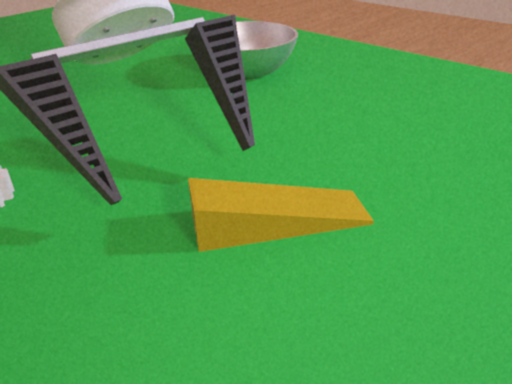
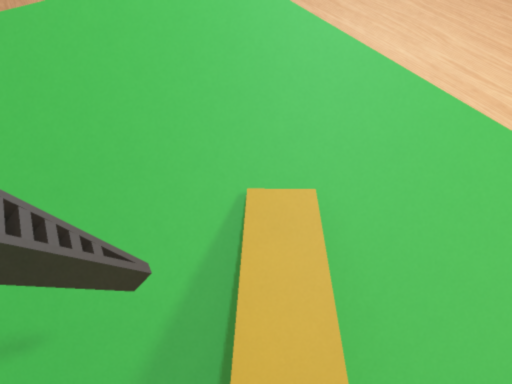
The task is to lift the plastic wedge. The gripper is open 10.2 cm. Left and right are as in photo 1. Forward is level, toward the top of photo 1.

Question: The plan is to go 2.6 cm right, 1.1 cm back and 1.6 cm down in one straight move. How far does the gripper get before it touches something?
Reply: All the way
